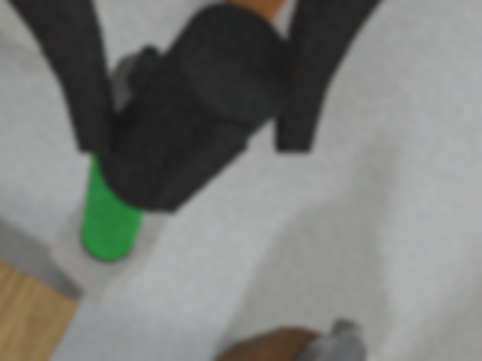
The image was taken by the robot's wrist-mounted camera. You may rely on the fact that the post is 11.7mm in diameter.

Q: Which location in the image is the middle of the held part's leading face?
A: (144, 165)
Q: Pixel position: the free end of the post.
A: (150, 54)
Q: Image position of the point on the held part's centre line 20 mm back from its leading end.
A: (203, 101)
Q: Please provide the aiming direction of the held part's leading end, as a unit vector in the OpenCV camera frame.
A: [-0.40, 0.20, 0.89]
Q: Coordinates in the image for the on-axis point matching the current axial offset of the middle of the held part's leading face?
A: (154, 36)
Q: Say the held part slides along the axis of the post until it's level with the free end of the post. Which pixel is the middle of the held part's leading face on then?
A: (140, 178)
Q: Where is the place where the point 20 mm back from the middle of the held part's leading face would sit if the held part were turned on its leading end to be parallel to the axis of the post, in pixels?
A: (161, 108)
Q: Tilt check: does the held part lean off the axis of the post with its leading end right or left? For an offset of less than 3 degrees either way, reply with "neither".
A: left
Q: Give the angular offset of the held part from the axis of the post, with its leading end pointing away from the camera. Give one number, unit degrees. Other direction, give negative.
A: -7.8
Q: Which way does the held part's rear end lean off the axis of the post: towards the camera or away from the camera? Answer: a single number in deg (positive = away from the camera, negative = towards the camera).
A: 7.8
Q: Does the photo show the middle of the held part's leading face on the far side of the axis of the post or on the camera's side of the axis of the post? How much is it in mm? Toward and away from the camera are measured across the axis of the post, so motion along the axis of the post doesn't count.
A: 19.0 mm to the camera's side
